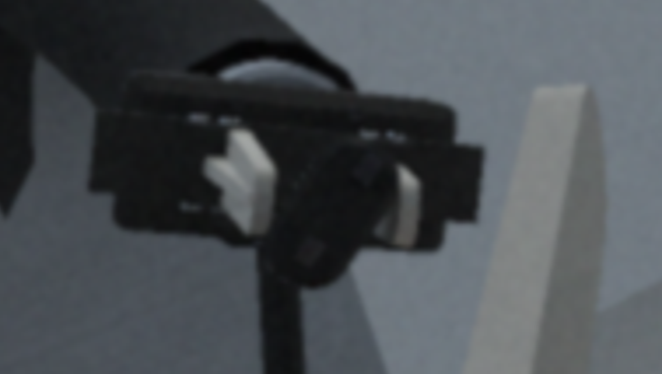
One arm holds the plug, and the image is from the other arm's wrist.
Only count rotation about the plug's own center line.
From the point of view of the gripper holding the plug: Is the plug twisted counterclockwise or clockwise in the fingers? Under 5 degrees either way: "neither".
Counterclockwise
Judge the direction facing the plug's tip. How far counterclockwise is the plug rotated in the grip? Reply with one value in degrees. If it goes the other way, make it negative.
-29
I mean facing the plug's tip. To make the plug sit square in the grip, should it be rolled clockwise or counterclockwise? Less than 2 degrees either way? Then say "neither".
Counterclockwise
